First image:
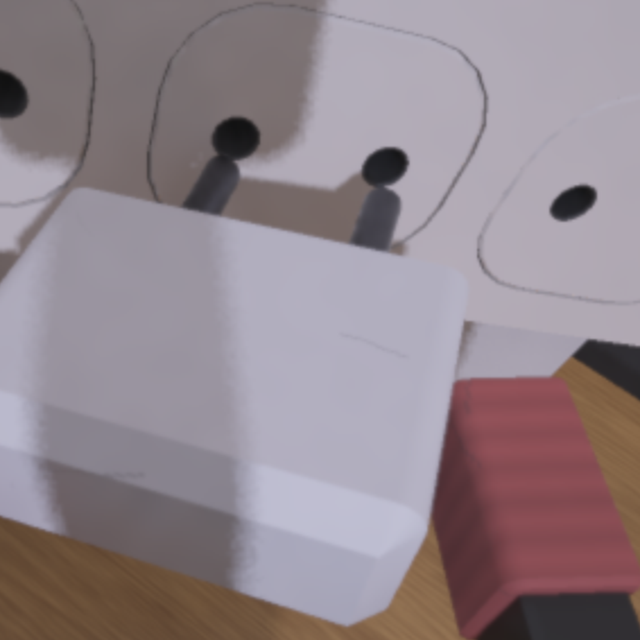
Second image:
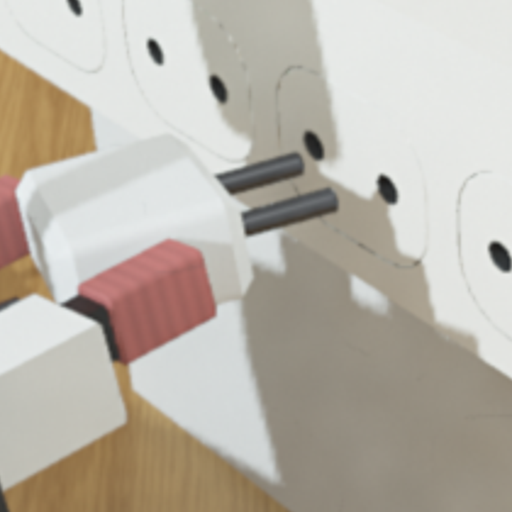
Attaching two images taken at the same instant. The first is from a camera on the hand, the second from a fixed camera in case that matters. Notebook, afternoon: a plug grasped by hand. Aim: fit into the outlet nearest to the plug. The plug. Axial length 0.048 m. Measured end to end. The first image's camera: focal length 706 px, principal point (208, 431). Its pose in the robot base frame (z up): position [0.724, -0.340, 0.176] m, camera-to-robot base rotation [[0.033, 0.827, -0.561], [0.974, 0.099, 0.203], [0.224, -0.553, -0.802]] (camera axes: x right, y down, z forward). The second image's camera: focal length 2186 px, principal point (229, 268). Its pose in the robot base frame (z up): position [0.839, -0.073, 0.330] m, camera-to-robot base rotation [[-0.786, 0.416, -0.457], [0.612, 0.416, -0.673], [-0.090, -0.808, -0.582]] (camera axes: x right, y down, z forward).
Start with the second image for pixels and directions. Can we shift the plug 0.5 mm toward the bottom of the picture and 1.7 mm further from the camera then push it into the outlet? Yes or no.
No. That move goes the wrong way. Tilt the plug's back end 11 degrees toward the bottom of the picture and 18 degrees nearer to the camera, pivoting on its leading end. Turn it 13 degrees clockwise, as seen from its back end. Move the plug 0.5 mm toward the bottom of the picture and 1.7 mm nearer to the camera. Then push it straight in.
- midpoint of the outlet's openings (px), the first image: (312, 153)
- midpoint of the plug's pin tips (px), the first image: (302, 185)
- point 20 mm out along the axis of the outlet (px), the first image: (334, 269)
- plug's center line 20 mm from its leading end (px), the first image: (252, 297)
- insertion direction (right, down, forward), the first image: [-0.03, -0.83, 0.56]
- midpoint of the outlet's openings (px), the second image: (350, 167)
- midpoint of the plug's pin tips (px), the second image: (318, 180)
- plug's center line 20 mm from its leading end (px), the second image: (204, 212)
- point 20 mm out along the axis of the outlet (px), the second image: (256, 215)
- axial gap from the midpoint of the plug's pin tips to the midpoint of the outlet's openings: 5.6 mm
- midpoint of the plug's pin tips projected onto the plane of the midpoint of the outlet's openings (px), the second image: (343, 167)
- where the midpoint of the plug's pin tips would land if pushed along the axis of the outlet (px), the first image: (297, 156)
